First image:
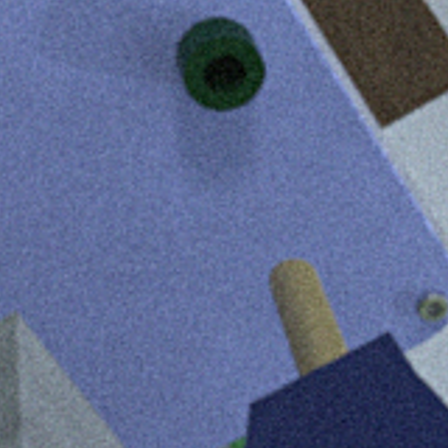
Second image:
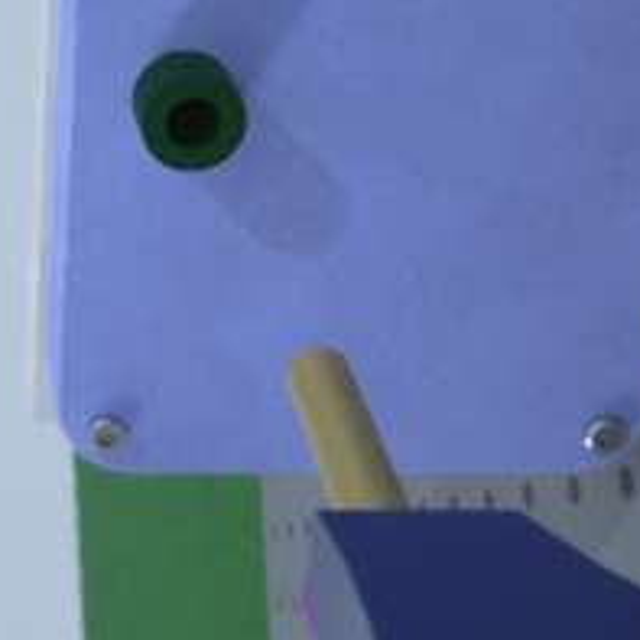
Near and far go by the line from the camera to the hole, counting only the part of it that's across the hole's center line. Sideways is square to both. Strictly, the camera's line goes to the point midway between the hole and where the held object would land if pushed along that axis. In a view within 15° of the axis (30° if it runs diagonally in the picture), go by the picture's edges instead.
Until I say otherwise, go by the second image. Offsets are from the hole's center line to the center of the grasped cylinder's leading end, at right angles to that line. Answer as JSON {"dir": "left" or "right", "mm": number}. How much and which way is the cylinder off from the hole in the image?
{"dir": "right", "mm": 1.1}
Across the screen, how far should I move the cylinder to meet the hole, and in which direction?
1.1 mm to the left
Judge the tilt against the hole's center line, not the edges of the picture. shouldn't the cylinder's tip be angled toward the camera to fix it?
no
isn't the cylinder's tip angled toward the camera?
yes
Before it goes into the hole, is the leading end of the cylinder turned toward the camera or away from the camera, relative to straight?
toward
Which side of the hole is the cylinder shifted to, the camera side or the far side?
The far side, 0.8 mm.
